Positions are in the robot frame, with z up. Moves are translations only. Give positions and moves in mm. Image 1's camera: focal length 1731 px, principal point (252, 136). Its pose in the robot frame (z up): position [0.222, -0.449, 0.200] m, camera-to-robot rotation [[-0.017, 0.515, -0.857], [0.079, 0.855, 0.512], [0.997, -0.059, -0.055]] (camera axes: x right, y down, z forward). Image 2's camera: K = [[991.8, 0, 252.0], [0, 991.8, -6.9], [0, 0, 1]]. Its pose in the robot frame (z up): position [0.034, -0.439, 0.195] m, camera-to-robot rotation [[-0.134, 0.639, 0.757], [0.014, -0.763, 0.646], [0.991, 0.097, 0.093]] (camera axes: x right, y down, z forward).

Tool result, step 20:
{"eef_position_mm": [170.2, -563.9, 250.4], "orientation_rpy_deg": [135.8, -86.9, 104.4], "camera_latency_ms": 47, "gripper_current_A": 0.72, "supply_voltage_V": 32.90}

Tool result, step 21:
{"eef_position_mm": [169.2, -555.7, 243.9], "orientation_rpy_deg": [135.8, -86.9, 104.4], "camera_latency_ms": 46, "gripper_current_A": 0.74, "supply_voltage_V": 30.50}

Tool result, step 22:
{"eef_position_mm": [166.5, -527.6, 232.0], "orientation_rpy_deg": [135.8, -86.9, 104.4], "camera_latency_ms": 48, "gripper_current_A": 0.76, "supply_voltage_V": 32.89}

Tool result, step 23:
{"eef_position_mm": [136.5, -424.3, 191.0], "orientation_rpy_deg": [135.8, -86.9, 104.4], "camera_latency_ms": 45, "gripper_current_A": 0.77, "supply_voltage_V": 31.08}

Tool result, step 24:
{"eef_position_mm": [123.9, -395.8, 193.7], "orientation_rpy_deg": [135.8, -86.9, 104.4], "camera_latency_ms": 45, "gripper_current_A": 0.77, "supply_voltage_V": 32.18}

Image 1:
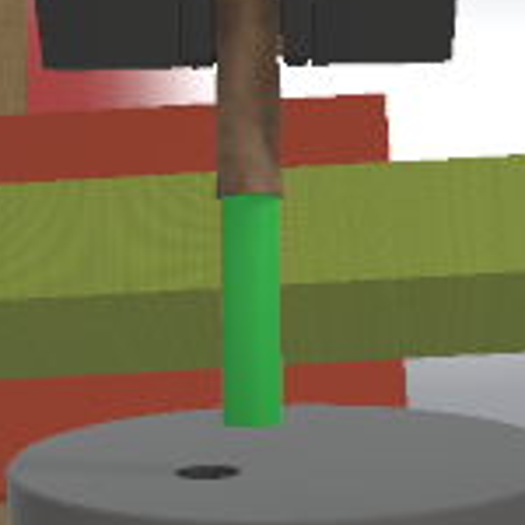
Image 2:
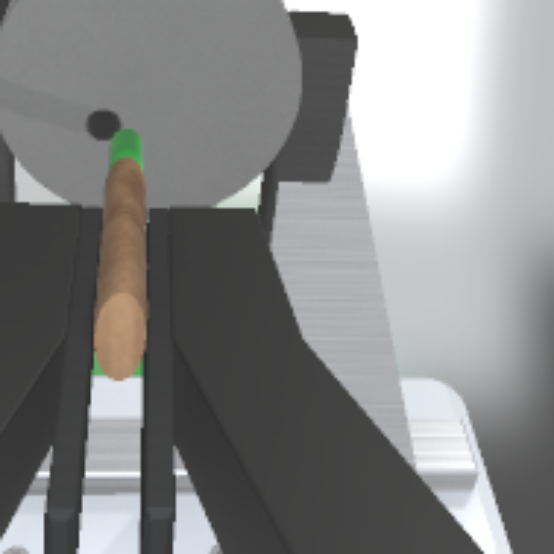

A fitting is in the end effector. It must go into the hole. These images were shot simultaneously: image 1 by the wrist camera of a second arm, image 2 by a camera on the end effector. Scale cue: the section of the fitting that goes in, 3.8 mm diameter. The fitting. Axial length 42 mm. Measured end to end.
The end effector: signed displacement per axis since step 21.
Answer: [-45.3, 159.9, -50.2]

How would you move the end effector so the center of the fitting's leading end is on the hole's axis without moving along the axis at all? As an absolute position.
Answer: [123.4, -395.6, 190.8]
